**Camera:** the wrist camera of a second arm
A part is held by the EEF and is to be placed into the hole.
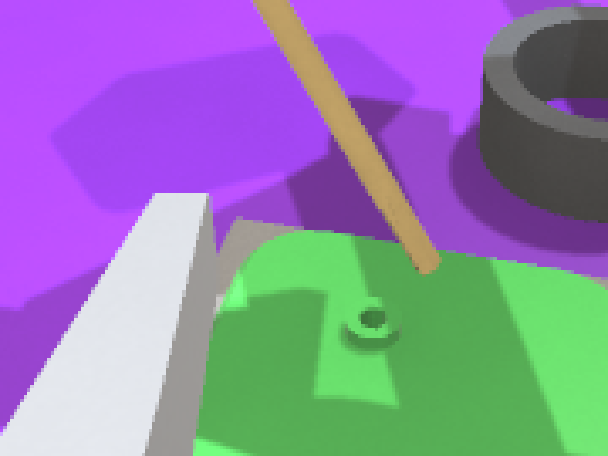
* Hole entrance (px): [373, 317]
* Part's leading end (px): [429, 265]
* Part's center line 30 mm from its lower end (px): [305, 59]
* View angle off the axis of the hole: 45.3 degrees
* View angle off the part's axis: 55.4 degrees
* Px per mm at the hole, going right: 8.1
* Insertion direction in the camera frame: [-0.02, 0.84, 0.54]
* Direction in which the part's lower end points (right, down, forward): [0.44, 0.79, 0.43]
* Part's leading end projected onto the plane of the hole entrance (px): [426, 353]
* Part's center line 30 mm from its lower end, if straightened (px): [438, 44]
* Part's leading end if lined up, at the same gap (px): [374, 230]
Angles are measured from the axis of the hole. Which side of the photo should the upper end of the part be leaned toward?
The right.
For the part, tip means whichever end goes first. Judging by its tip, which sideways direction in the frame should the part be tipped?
Left
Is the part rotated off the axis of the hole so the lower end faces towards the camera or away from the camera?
Towards
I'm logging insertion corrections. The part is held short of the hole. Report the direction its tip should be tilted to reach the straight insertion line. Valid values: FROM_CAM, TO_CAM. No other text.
FROM_CAM
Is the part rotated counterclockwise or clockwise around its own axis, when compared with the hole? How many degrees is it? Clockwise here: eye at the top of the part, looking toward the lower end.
Unclear from this view: somewhere between 3.0 degrees counterclockwise and 45.0 degrees counterclockwise. A closer look or another angle would help.
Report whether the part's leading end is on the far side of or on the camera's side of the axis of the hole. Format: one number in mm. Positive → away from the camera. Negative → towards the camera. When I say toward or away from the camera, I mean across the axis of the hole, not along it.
-5.9
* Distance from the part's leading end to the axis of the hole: 8.8 mm
